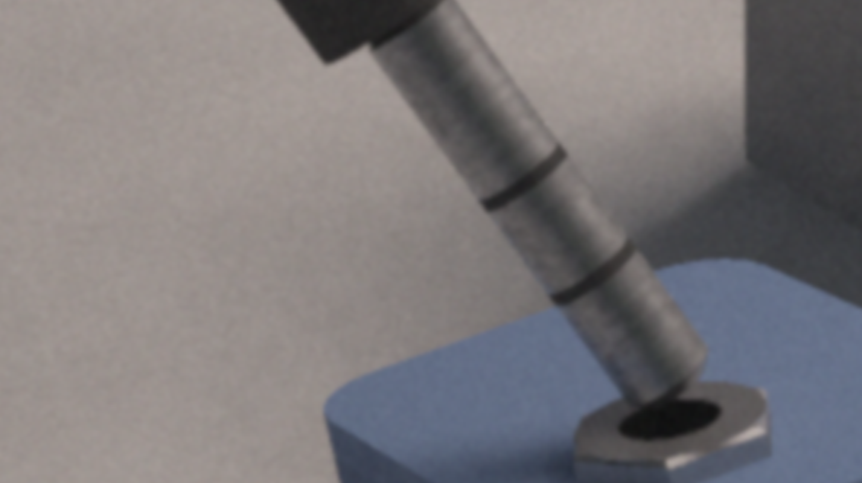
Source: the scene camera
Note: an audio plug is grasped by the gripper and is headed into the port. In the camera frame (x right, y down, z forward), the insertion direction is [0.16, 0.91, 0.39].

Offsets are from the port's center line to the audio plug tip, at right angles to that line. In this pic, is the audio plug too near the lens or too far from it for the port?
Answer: Too far
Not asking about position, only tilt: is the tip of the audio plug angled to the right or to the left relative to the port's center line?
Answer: right
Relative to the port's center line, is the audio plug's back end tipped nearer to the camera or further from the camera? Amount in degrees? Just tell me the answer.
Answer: further, 7 deg
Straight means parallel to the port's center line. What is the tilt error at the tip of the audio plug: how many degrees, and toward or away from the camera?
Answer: 7° toward the camera
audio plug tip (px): (677, 388)
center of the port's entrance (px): (669, 420)
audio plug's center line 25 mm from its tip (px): (447, 74)
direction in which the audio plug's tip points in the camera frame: [0.57, 0.78, 0.26]
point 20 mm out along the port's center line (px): (612, 125)
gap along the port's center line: 1.1 mm
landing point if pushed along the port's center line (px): (680, 403)
